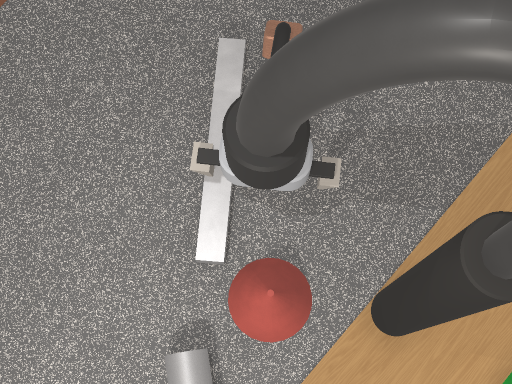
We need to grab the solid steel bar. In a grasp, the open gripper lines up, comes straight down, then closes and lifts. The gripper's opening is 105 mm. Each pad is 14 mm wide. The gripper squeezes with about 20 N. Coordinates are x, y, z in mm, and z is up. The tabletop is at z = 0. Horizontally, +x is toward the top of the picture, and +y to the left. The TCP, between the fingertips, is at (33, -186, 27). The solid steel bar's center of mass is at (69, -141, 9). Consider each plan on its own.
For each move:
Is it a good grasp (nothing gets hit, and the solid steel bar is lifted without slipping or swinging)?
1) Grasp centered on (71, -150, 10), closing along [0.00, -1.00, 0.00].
Yes.
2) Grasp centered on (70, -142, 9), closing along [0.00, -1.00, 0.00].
Yes.
